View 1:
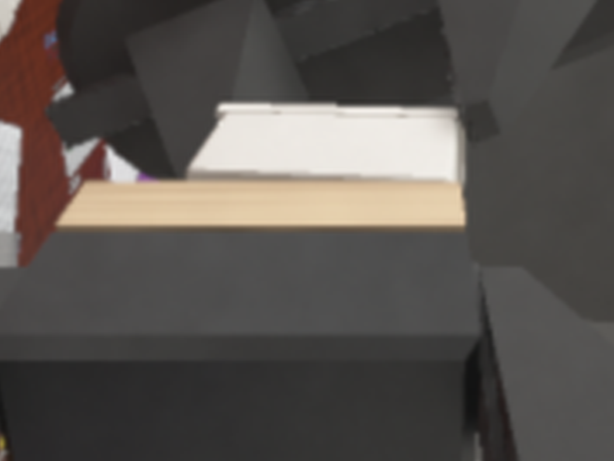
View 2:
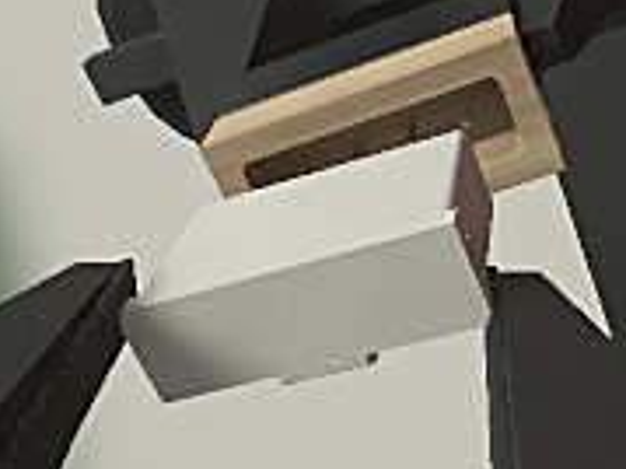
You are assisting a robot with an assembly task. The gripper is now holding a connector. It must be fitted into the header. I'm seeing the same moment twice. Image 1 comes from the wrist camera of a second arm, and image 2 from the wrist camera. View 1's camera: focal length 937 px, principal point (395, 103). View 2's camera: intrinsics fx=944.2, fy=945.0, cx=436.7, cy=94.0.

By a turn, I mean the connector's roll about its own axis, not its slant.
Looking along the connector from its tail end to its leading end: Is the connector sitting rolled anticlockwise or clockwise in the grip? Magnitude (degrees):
21 degrees anticlockwise

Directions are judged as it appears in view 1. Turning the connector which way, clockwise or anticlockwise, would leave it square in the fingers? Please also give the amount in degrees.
21 degrees anticlockwise

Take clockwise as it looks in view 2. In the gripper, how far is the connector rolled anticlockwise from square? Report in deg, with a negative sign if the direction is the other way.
21

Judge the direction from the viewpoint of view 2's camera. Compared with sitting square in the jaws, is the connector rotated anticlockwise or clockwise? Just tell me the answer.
Anticlockwise
